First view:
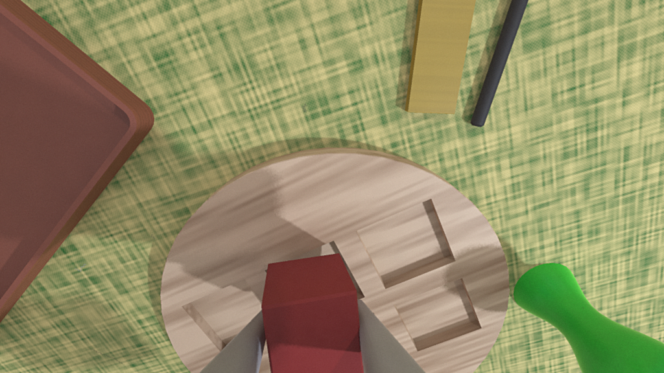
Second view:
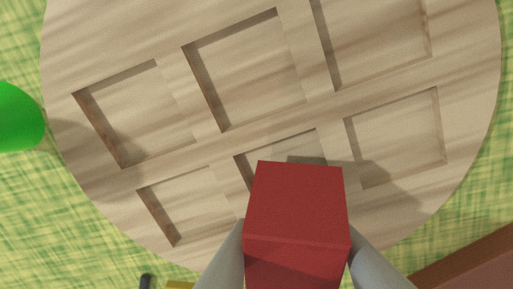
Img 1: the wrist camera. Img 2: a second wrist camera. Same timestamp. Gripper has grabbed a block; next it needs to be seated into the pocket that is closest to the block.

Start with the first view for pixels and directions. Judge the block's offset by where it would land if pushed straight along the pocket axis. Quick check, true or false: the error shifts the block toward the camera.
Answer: True
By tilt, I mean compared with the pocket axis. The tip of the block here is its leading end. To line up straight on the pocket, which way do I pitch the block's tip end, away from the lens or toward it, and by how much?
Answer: Toward the lens, 13°
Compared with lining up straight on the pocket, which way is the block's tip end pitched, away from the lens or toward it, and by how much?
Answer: Away from the lens, 13°
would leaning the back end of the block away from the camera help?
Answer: yes
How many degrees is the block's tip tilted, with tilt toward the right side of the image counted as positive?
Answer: -6°
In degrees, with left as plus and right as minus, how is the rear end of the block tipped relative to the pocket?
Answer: -6°
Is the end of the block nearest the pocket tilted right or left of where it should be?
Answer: left
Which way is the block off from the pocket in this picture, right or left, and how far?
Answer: Left, 4.0 mm
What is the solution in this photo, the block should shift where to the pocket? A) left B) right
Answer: B
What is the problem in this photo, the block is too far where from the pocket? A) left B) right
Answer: A
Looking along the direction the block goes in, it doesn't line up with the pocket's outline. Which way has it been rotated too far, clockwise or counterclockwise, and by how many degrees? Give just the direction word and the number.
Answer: clockwise 21
